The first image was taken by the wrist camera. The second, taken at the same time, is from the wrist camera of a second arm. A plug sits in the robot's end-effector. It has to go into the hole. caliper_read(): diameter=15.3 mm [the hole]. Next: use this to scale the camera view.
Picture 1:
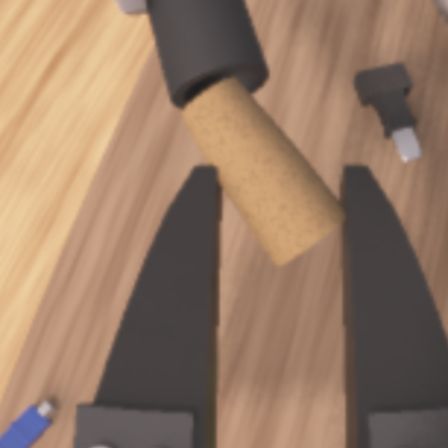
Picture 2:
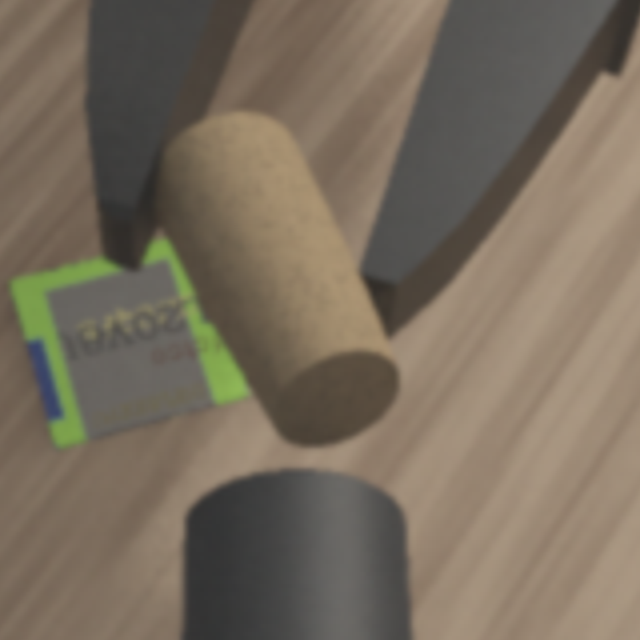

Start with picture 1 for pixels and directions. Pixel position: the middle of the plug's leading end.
(209, 97)

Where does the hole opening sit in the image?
(220, 89)

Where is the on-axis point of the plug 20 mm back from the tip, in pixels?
(275, 189)

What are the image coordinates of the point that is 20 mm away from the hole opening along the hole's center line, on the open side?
(250, 183)

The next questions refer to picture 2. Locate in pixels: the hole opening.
(295, 524)

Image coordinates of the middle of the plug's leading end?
(337, 400)

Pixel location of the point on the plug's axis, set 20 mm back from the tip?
(261, 251)

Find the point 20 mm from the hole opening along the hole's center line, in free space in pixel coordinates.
(292, 345)

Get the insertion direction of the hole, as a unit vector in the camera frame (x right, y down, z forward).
[0.01, 0.86, -0.52]

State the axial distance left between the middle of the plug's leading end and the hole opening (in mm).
5.9 mm

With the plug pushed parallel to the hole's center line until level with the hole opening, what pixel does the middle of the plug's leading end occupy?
(339, 458)

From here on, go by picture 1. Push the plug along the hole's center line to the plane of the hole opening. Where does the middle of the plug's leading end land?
(200, 68)

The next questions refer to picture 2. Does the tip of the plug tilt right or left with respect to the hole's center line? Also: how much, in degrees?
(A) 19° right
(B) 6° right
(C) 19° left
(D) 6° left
A

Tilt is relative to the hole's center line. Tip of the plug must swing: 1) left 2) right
1

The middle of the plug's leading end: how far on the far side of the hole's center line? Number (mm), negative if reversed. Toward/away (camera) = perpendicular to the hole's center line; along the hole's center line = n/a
-11.3

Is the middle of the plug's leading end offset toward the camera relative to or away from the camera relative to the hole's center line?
Toward

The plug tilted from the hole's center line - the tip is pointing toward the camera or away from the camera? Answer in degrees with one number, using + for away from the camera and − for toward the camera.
-7

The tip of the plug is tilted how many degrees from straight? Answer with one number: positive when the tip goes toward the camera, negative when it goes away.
+7°

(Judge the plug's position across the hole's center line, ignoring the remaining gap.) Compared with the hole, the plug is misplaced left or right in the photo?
Right

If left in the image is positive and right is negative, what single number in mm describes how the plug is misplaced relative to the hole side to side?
-4.0 mm
